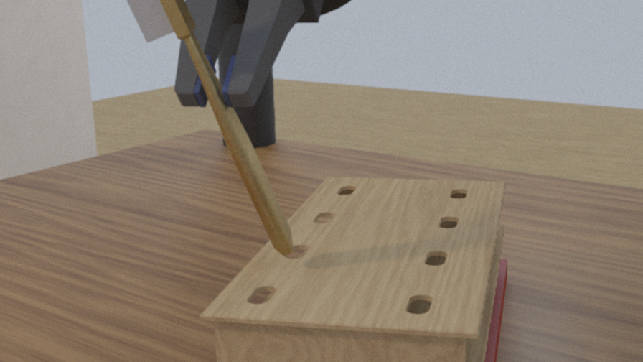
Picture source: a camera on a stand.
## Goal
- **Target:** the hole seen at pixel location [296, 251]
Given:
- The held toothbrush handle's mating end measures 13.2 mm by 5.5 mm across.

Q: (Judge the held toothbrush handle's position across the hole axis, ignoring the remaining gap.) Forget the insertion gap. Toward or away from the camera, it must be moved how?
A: Away from the camera
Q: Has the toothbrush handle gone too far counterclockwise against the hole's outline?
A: Yes
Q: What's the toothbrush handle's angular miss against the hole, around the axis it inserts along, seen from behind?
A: 11 degrees counterclockwise
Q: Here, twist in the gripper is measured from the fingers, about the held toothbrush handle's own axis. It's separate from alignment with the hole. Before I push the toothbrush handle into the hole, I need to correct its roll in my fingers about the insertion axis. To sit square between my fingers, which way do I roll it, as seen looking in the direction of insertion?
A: Clockwise
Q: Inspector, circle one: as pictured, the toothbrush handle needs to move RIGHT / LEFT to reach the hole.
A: Right
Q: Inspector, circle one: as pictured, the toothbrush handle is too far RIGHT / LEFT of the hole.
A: Left
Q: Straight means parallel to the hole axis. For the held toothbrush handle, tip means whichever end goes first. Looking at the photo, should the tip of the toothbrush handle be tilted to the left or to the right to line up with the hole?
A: To the left.
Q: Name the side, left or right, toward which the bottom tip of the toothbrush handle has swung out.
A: right
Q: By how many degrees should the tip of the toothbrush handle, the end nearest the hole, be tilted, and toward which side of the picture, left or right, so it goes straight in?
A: 20° to the left
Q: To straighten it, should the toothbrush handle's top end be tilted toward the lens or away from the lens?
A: Away from the lens, 6 degrees.
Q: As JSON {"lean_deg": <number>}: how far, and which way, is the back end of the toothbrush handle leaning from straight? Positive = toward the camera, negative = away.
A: {"lean_deg": 6}
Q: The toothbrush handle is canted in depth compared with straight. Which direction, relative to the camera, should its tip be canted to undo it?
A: Toward the camera
